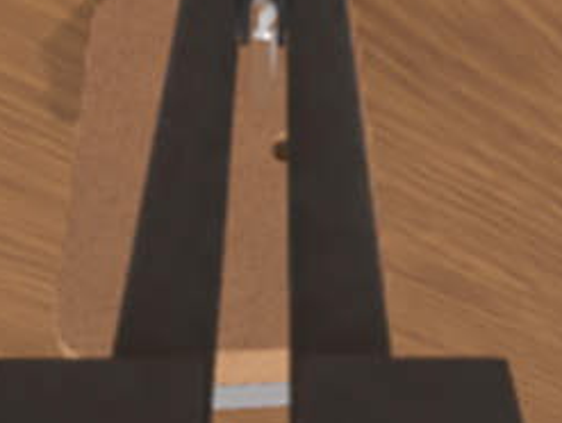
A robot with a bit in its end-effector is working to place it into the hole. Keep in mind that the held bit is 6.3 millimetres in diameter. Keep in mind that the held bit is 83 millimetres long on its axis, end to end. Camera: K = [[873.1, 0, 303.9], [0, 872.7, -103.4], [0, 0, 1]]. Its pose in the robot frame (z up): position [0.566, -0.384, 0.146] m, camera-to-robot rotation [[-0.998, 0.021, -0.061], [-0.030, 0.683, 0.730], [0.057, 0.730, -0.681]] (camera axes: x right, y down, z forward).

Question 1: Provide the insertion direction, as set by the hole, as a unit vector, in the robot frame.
[0.01, 1.00, 0.00]
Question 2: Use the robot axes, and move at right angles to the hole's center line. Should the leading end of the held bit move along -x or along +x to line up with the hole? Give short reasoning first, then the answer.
Move right ≈ 6.4 mm, along [-1.00, 0.01, 0.06]
Move farther from the camera ≈ 2.1 mm, along [-0.06, 0.00, -1.00]
x: 6.4 × -1.0 + 2.1 × -0.06 = -6.5 mm
Answer: -x
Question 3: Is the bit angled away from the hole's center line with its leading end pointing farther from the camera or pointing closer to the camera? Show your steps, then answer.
Leading end at (263, 99)
30 mm back along its center line: (263, 40)
If it were straight, that would be at (264, 31)
The difference has a component of 8.8 px closer to the camera
At about 3.7 px/mm, that's 8.8 / 3.7 = 2.4 mm
Its back end leans asin(2.4 / 30) = 5° that way, so its leading end points farther from the camera
Answer: Farther
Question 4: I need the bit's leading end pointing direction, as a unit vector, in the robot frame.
[0.00, 1.00, -0.08]
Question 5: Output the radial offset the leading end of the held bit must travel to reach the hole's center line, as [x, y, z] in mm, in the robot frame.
[-6.5, 0.1, -1.7]
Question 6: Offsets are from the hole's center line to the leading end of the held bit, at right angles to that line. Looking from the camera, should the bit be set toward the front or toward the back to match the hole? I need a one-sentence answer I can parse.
It should be set toward the back.
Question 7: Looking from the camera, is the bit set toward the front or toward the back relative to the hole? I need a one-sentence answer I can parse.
It is set toward the front.
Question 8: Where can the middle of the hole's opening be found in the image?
(286, 147)
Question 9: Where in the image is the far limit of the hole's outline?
(286, 135)
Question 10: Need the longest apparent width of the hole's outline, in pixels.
27 px
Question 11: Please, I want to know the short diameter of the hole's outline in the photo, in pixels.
25 px
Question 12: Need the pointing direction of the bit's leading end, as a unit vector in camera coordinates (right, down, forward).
[-0.04, 0.62, 0.78]
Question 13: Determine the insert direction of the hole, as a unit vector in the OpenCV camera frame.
[-0.04, 0.68, 0.73]
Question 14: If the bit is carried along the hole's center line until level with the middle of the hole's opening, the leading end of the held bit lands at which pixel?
(263, 154)
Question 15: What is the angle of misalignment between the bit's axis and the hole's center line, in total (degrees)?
5°
